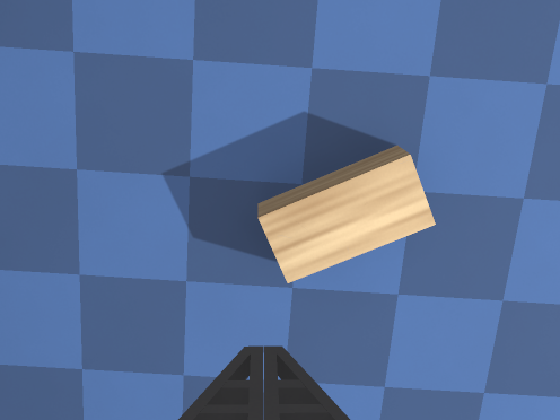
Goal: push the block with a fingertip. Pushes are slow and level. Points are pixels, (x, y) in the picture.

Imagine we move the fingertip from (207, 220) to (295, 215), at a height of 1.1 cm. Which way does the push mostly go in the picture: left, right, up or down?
right

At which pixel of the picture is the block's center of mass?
(343, 213)

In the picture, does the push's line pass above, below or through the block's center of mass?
Through it

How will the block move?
It slides along with almost no turn.
